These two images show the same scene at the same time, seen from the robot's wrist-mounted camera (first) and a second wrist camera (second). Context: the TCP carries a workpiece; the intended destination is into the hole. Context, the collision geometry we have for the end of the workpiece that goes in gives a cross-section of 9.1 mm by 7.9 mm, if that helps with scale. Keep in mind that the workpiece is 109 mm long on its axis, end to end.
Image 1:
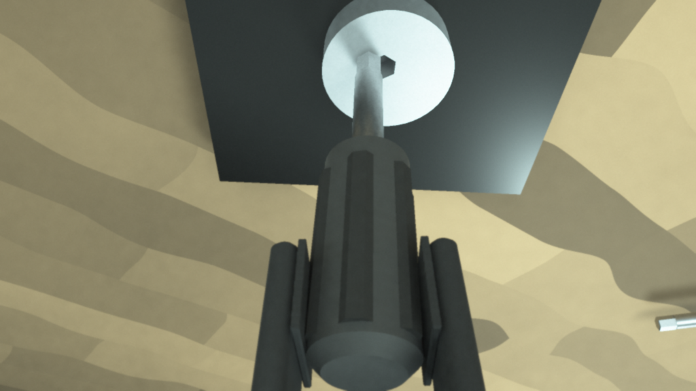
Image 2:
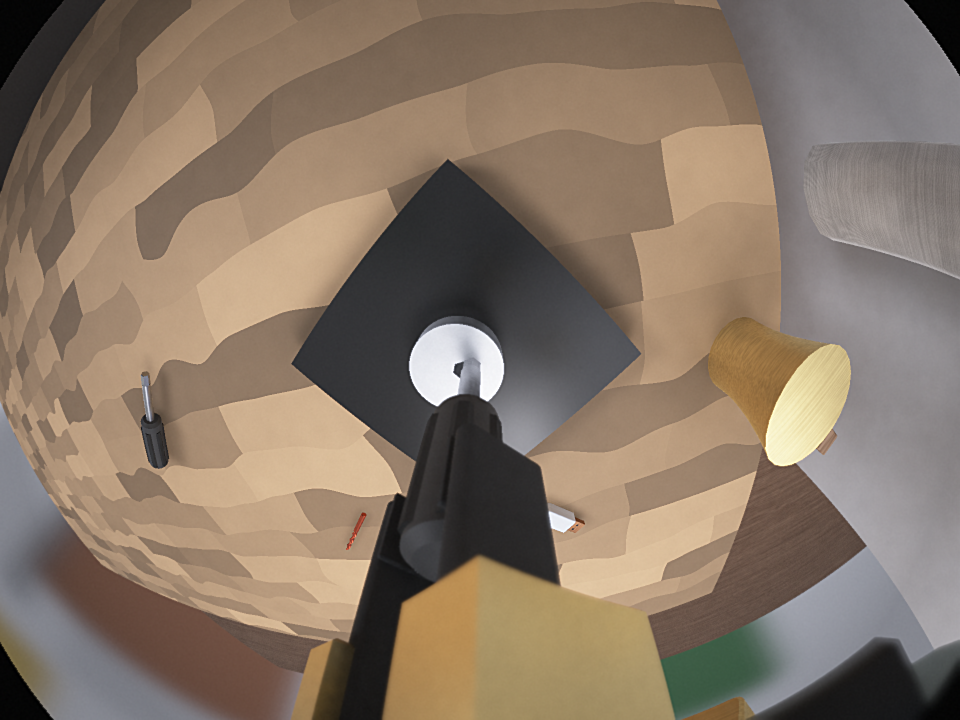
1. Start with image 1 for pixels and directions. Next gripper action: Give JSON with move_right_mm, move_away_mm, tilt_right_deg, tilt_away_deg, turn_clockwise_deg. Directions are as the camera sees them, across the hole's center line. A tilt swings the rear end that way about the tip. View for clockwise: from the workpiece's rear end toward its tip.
{"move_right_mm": 4.7, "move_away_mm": 2.4, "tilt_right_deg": 1, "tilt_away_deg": -1, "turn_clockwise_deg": 5}

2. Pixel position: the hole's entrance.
(383, 67)

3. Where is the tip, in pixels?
(368, 62)

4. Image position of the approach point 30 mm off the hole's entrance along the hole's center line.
(386, 120)

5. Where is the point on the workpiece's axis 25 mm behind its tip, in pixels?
(368, 106)

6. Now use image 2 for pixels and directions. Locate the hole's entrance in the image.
(462, 370)

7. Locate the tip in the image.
(471, 365)

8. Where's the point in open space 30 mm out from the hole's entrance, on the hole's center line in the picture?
(457, 400)

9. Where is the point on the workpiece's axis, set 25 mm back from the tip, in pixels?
(469, 388)

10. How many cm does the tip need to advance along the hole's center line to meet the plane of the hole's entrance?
0.0 cm

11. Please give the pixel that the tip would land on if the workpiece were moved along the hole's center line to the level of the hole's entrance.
(471, 365)

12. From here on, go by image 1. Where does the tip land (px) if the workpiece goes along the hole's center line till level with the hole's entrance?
(368, 62)
